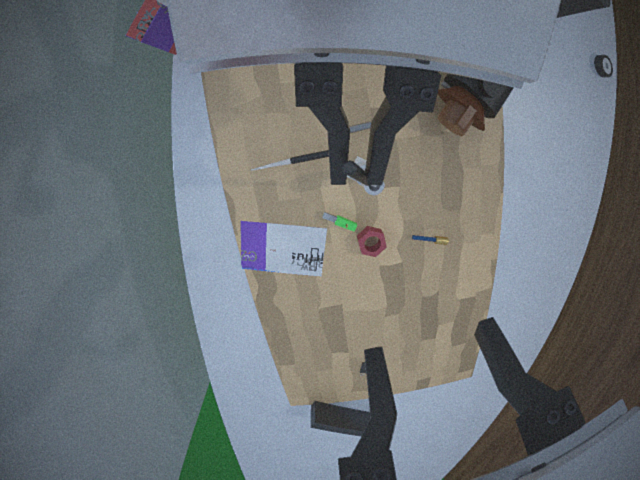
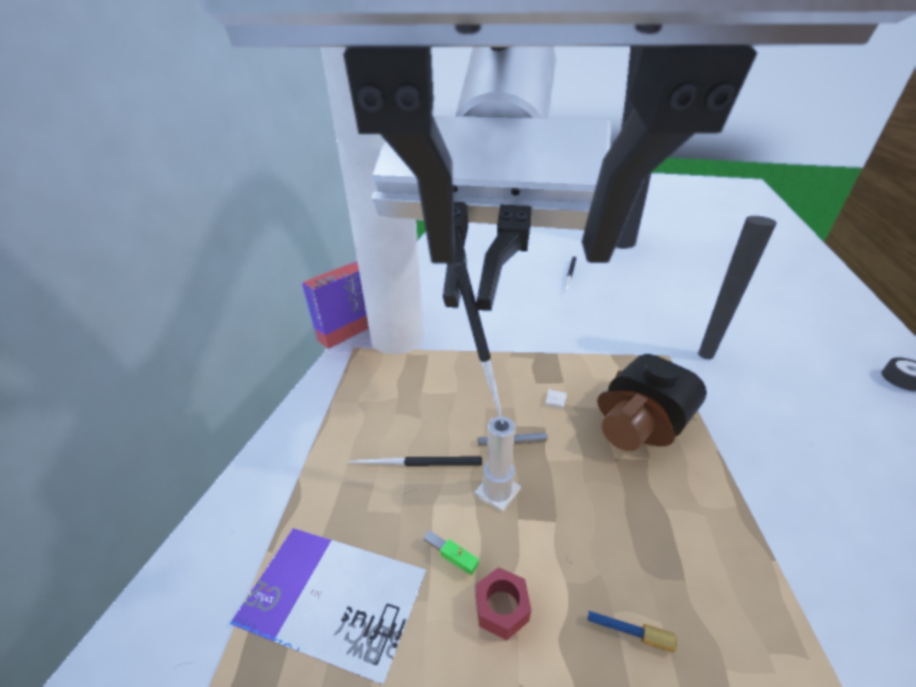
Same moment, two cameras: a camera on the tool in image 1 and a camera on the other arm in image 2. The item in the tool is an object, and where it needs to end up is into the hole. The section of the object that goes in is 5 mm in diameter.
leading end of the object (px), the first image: (375, 186)
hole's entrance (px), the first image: (374, 185)
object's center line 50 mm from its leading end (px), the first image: (364, 178)
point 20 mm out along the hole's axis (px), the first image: (380, 192)
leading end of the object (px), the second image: (502, 423)
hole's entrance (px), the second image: (501, 425)
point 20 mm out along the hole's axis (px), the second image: (503, 399)
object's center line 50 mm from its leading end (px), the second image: (480, 339)
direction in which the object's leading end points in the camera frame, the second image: [0.26, 0.93, 0.27]
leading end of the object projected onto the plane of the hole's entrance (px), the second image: (502, 425)
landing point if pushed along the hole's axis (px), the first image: (375, 185)
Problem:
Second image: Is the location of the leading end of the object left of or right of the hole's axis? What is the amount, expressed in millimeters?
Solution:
right, 0.6 mm
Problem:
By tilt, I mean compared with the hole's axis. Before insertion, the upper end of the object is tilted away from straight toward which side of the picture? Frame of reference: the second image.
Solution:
Left
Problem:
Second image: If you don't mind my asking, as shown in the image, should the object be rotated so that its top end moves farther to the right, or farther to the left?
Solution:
Its top end should move 17° farther to the right.
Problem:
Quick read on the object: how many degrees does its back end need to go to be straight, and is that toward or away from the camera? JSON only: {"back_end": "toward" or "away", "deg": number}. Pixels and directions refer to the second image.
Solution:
{"back_end": "toward", "deg": 19}
